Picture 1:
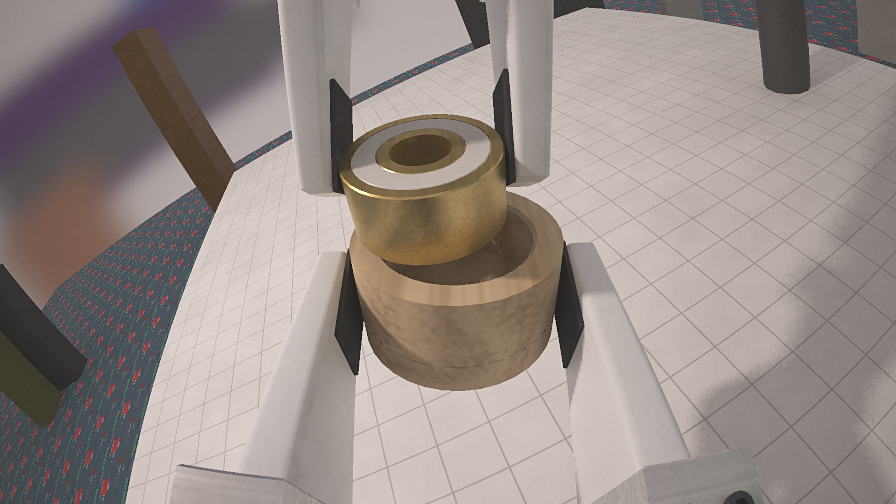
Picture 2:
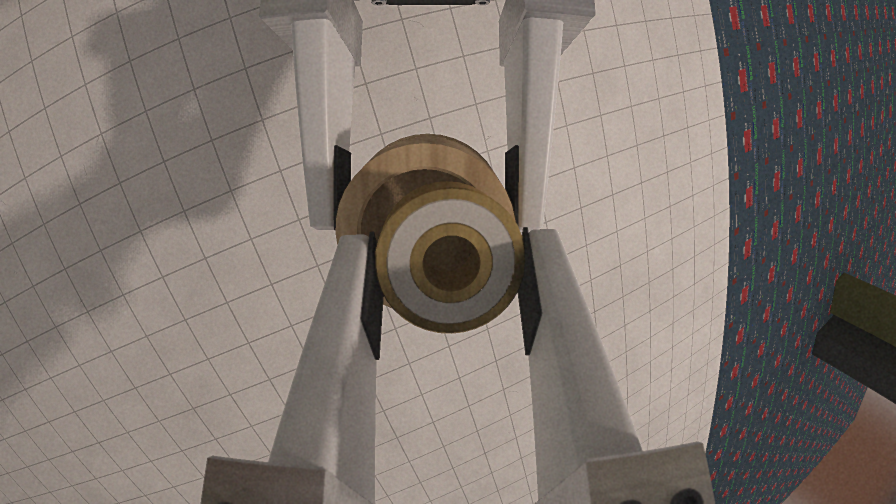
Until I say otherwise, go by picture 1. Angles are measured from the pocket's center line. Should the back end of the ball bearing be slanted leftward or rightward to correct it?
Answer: It should be slanted rightward.
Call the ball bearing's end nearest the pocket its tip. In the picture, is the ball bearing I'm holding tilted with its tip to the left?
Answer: No
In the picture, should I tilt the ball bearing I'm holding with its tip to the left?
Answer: Yes
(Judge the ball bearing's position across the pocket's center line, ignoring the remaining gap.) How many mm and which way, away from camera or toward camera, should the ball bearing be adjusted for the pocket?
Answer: 2.0 mm toward the camera.
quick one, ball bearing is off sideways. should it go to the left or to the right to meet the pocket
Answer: to the right
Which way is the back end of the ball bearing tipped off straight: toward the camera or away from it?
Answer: The back end is tipped toward the camera.
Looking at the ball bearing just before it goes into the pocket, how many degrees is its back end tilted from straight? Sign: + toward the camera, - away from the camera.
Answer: +6.9°
